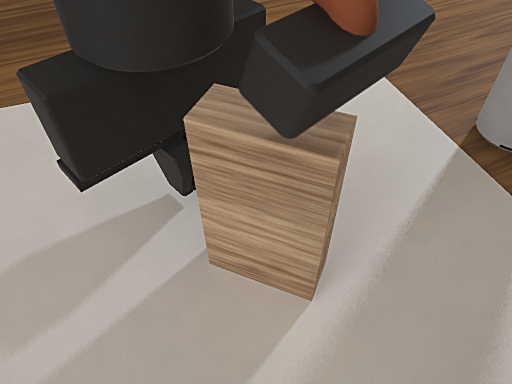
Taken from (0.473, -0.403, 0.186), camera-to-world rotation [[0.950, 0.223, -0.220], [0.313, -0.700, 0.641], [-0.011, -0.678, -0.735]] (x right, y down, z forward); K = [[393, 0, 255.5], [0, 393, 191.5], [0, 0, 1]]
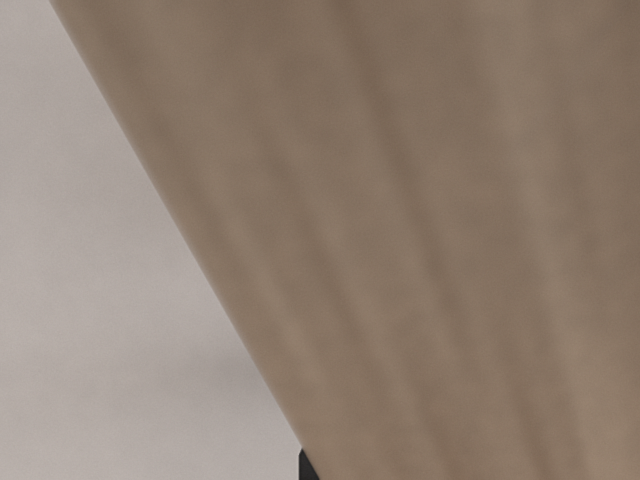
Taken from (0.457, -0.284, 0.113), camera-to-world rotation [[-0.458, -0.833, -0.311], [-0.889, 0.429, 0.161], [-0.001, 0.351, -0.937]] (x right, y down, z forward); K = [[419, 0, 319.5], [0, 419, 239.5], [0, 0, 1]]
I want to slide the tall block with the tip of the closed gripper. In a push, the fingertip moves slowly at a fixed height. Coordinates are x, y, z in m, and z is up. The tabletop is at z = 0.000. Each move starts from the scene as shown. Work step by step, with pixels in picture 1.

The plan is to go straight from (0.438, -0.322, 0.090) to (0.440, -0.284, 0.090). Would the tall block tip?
Center of mass: (268, 204)
Path: (236, 195) to (273, 128)
The push is 0.090 m up, and the edge of the base is 0.013 m past the center of mass.
Tipping takes table friction over about 0.1, and most tables have more.
Answer: Yes

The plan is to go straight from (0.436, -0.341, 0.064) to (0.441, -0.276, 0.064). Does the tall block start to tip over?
Center of mass: (268, 204)
Path: (214, 280) to (279, 162)
The push is 0.064 m up, and the edge of the base is 0.013 m past the center of mass.
Tipping takes table friction over about 0.2, and most tables have more.
Answer: Yes.
